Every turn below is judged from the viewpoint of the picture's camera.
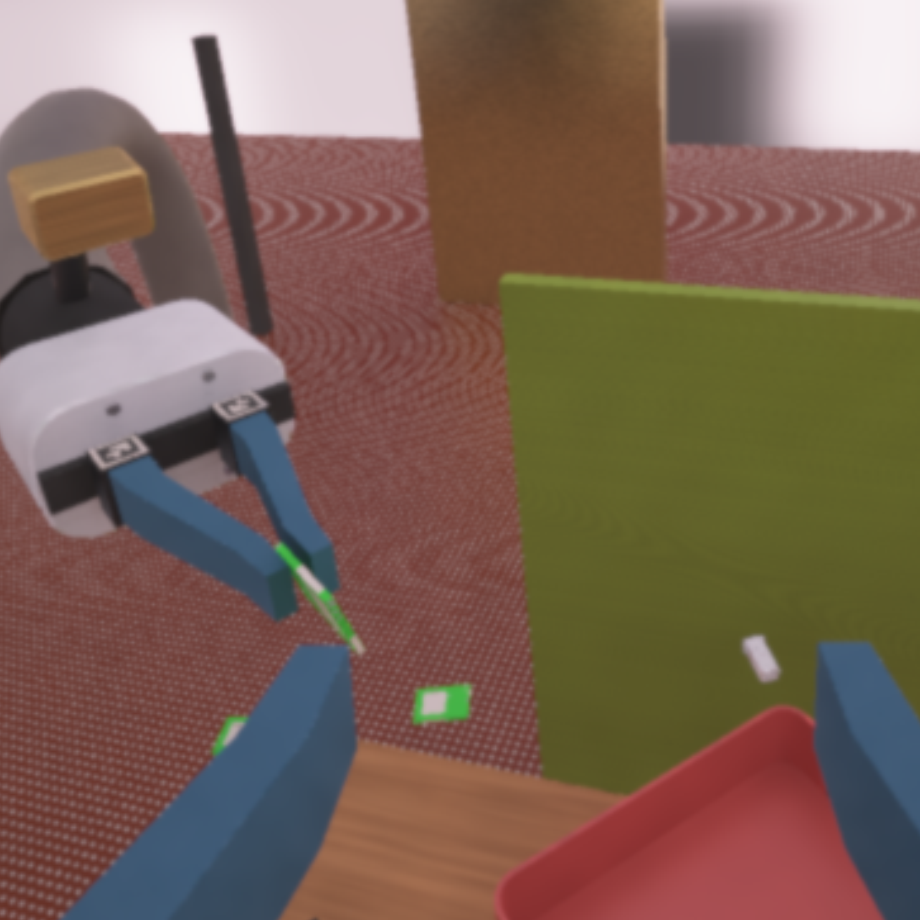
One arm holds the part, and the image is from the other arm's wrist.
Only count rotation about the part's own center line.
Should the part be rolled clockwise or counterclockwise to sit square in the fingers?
clockwise

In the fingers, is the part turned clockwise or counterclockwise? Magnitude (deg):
counterclockwise, 16°
